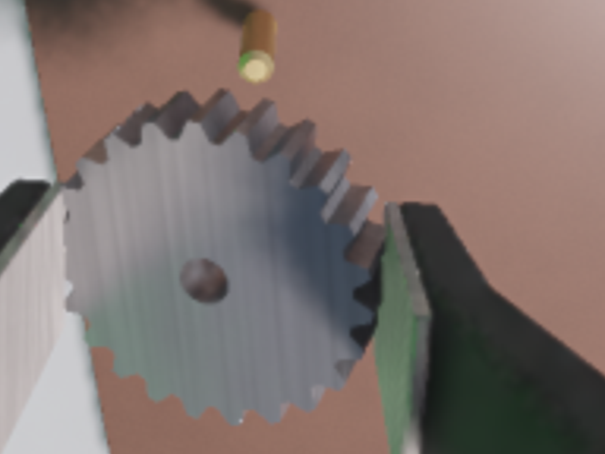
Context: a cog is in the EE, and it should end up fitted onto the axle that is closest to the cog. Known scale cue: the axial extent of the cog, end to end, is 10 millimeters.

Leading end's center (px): (233,241)
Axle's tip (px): (255,69)
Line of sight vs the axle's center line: 25.5 degrees
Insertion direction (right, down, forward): [0.06, -0.49, 0.87]
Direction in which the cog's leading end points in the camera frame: [0.35, -0.42, 0.84]
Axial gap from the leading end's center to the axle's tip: 49 mm
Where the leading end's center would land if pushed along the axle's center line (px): (251,70)
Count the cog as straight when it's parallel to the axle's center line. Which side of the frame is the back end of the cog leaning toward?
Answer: Left
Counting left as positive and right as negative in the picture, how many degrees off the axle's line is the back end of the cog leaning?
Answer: 17.3°
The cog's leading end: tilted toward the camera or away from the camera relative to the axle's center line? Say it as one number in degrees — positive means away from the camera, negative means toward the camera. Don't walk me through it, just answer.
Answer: 1.3
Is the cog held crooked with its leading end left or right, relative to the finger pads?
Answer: Right
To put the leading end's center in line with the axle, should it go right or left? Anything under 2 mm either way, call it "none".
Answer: none
